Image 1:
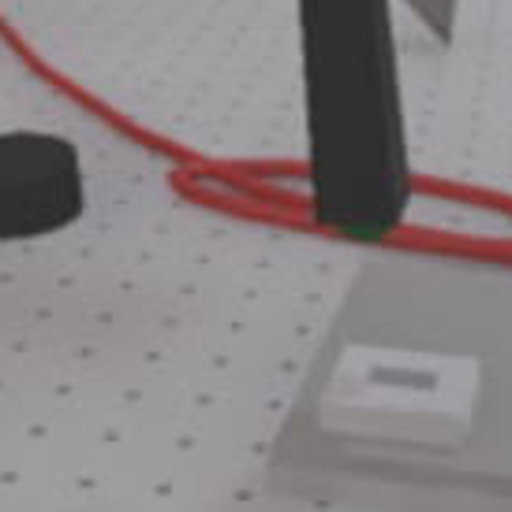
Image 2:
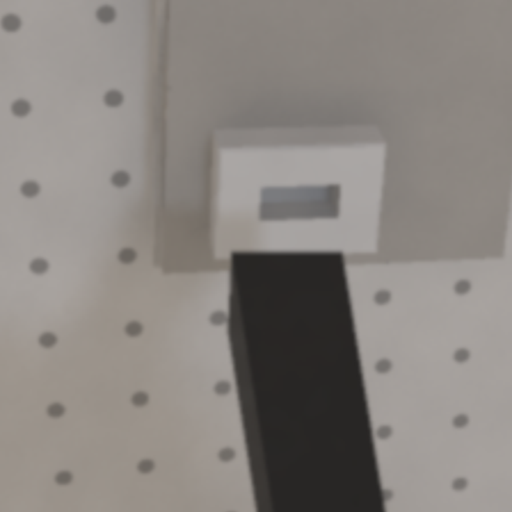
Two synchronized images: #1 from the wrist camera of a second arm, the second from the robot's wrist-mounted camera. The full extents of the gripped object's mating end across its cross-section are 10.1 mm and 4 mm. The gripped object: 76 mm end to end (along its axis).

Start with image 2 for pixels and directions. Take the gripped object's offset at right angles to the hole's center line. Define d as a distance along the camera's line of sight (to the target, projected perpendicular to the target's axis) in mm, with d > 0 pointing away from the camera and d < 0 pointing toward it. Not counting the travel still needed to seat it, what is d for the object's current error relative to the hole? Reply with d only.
-6
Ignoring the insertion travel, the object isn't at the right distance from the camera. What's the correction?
Move it farther from the camera.
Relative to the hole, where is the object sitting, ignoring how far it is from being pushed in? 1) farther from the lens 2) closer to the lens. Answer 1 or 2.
2
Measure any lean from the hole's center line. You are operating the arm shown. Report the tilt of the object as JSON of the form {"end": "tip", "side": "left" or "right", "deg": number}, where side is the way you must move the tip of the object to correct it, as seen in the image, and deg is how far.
{"end": "tip", "side": "left", "deg": 5}
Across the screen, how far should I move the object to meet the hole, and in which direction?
5 mm to the right
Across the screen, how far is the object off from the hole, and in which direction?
5 mm to the left
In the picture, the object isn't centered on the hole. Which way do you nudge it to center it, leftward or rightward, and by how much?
Rightward, 5 mm
